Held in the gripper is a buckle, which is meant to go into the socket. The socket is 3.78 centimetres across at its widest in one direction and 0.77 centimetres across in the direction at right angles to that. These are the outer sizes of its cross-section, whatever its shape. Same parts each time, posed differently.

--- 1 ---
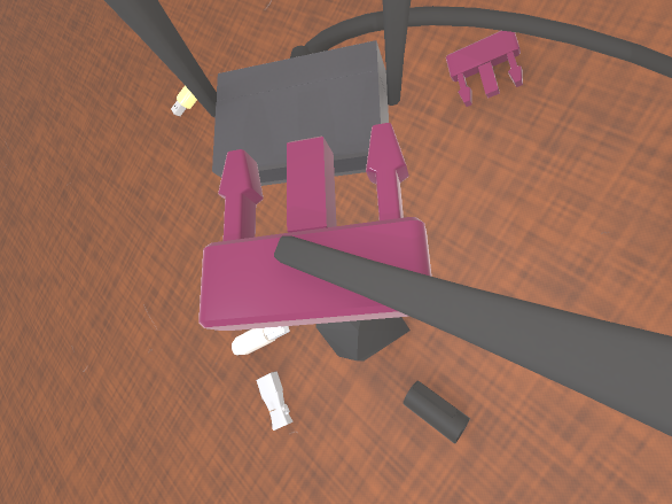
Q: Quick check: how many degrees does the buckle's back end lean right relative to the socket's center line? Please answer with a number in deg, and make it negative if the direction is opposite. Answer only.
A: 1
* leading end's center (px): [310, 146]

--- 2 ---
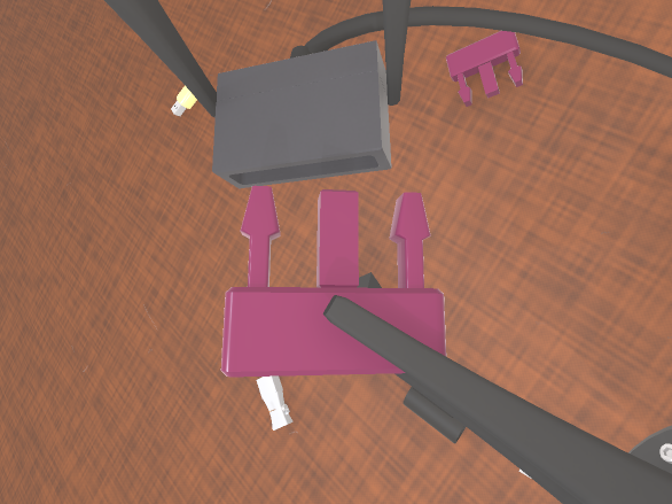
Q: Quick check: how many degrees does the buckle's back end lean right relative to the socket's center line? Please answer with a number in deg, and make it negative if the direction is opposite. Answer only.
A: -1
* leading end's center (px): [337, 194]

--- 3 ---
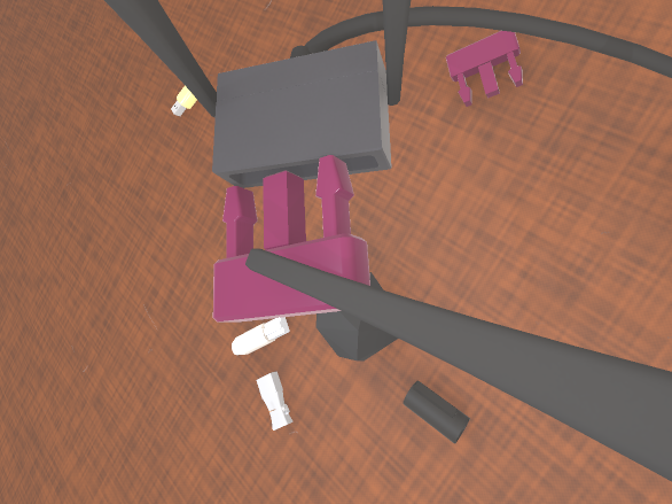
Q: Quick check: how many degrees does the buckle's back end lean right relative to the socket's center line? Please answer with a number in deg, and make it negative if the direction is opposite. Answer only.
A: 2
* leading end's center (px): [283, 176]
